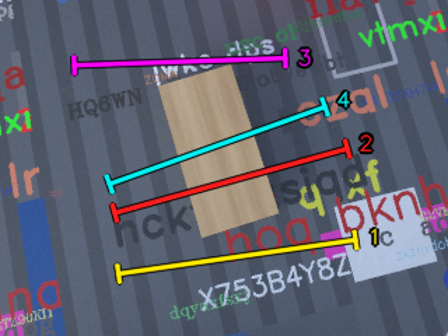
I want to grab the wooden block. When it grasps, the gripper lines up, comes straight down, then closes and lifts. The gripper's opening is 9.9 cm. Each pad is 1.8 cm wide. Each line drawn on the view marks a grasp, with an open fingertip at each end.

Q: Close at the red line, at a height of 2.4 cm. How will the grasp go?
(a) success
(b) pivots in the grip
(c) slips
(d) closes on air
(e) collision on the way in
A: d
